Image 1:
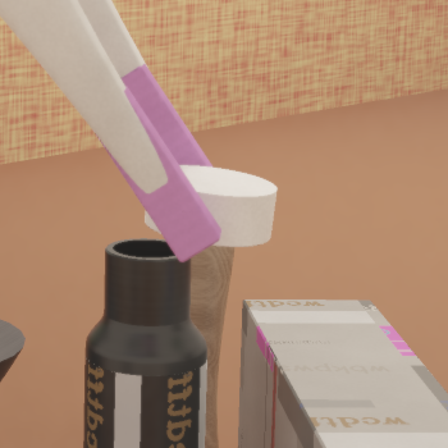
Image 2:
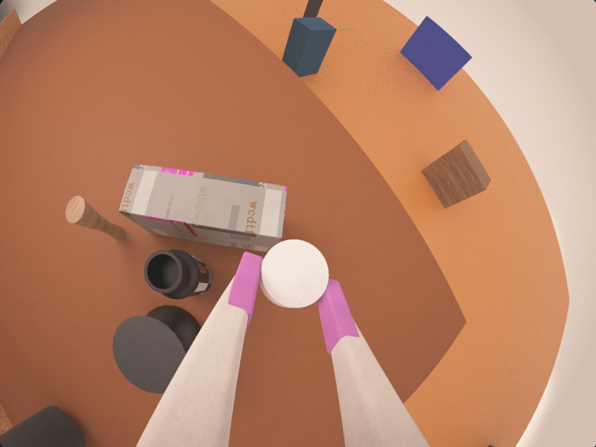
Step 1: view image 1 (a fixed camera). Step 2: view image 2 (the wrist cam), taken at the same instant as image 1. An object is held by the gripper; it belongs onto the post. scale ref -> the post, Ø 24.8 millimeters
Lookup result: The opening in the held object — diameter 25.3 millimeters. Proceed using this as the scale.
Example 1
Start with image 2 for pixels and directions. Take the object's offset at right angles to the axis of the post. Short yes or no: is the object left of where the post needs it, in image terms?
No
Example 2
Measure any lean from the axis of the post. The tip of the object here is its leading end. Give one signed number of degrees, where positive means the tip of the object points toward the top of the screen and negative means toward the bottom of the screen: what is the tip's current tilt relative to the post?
-5.3
